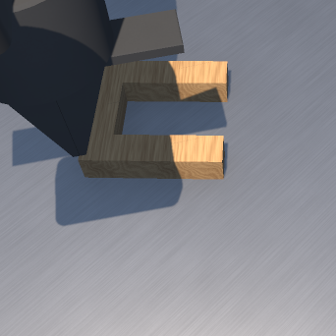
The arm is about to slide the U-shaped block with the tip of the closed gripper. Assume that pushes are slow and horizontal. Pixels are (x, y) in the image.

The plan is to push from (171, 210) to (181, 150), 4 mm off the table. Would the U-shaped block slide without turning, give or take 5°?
No.
